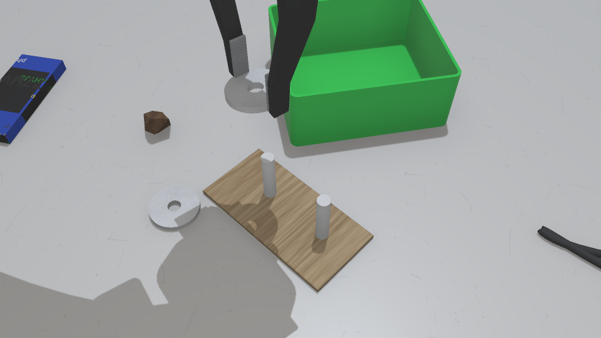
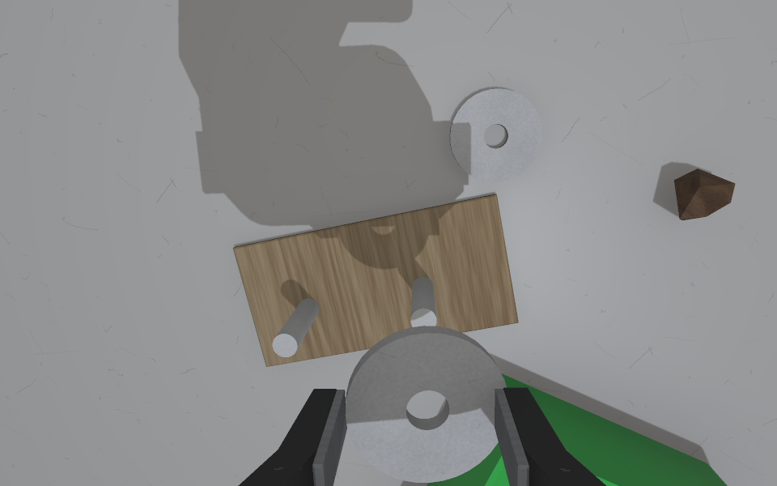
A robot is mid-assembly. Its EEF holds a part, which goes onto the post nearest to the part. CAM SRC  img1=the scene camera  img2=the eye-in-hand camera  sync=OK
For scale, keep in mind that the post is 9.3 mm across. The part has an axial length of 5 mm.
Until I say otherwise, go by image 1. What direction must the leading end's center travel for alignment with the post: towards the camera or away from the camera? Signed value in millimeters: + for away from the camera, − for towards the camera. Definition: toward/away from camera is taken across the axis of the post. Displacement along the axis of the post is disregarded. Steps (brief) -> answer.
Image 1: leading end at (256, 93), post at (267, 157)
Image 2: leading end at (425, 399), post at (423, 320)
Let g be the gap along the axis, d the offset away from image 1's camera, and s the offset to the right in image 1
s ≈ -3.5 mm
In image 1 it looks 37.9 mm out along the axis: 0.65 g + 0.76 d + 0.01 s = 37.9
In image 2 it looks -0.1 mm across the axis (right is positive): 0.86 d - 0.5 s = -0.1
Solving: g = 60.9 mm, d = -2.2 mm
Final answer: 2.2
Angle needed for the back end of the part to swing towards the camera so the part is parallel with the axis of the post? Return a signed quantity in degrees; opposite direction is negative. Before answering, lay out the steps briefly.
If it were straight, the part would be seen about 47° from end-on
It's seen about 53° from end-on
Its back end leans 53 - 47 = 6° away from the camera, so its leading end points towards the camera
Final answer: 6
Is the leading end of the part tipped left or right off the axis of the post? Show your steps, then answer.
Leading end at (256, 93)
10 mm back along its center line: (254, 79)
If it were straight, that would be at (255, 80)
The difference has a component of 1.0 px left
At about 1.75 px/mm, that's 1.0 / 1.75 = 0.6 mm
Its back end leans asin(0.6 / 10) = 3° that way, so its leading end points right
Final answer: right
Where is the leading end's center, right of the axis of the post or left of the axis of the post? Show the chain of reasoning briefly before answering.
Leading end at (256, 93), post at (267, 157)
Gap along the axis ≈ 61.2 mm
Pushed straight on, it lands at (262, 160)
Its miss has a component of 5.2 px left
Scale that way ≈ 1.48 px/mm
Offset = 5.2 / 1.48 = 3.5 mm
Final answer: left
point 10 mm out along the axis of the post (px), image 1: (266, 147)
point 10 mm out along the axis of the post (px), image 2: (424, 331)
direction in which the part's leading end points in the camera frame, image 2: [-0.05, -0.20, 0.98]
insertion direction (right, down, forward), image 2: [0.06, -0.21, 0.98]
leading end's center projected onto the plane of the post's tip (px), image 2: (423, 309)
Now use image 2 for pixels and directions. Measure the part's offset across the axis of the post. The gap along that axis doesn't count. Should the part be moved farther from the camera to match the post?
Yes
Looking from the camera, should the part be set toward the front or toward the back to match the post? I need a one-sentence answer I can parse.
It should be set toward the back.
